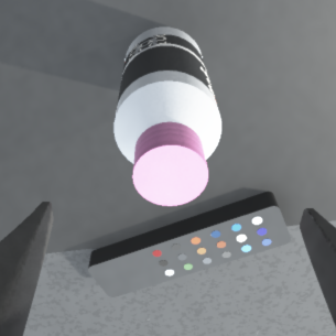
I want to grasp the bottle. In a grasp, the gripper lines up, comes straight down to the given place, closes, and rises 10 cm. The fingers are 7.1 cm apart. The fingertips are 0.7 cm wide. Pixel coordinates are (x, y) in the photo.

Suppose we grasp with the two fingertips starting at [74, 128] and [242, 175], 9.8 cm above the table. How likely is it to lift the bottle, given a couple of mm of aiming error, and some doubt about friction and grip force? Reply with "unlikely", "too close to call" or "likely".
likely
